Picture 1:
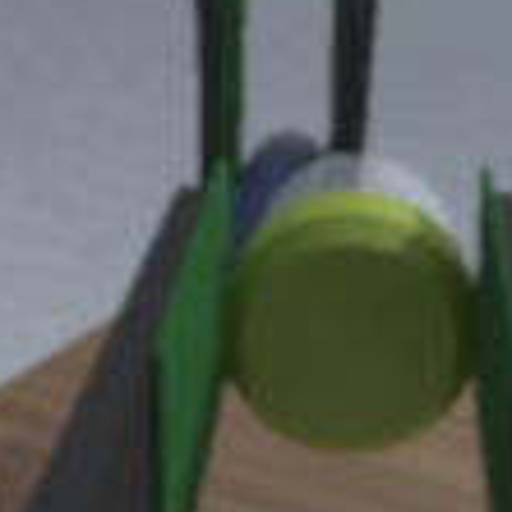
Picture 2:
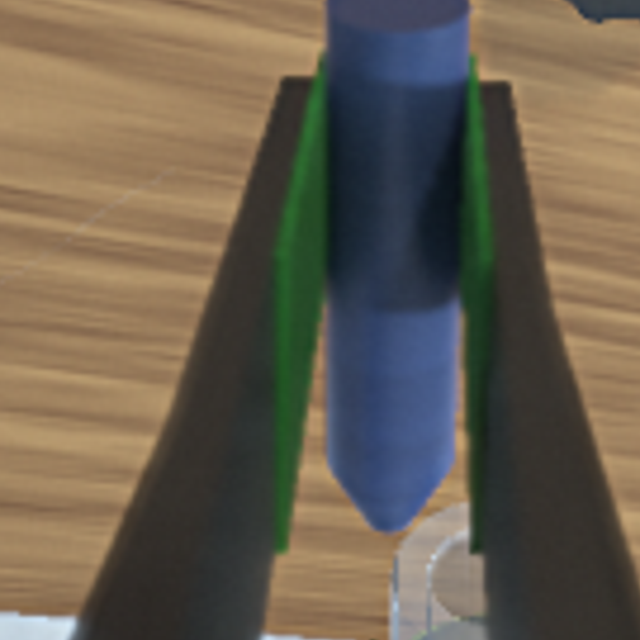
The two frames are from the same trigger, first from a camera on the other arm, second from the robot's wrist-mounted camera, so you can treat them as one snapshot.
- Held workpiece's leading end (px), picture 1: (260, 251)
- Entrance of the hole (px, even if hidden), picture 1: (355, 245)
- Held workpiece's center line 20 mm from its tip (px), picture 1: (275, 212)
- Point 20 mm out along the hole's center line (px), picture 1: (359, 183)
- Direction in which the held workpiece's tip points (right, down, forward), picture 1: [0.05, 0.19, -0.98]
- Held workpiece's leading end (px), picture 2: (389, 517)
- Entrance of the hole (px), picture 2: (494, 574)
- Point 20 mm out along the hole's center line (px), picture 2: (502, 390)
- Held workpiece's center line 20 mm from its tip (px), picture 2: (392, 308)
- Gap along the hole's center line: 4.3 mm
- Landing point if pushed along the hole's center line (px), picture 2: (389, 554)
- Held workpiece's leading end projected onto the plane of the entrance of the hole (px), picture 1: (256, 266)
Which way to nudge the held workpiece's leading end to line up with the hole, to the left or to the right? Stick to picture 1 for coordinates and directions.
Right
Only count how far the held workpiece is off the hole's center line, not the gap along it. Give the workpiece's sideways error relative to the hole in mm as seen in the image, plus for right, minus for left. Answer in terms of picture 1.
-8.3 mm
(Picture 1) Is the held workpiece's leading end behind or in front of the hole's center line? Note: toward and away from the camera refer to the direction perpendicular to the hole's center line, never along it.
Behind
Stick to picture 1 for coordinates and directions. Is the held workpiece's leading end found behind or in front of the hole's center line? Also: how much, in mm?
3.2 mm behind
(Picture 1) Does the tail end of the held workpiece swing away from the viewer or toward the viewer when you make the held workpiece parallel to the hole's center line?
Toward
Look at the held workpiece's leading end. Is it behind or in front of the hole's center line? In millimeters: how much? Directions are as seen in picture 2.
2.0 mm behind
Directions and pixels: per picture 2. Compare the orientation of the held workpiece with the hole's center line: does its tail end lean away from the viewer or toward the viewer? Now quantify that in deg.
7° away
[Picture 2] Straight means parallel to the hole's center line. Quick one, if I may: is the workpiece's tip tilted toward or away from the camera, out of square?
Toward
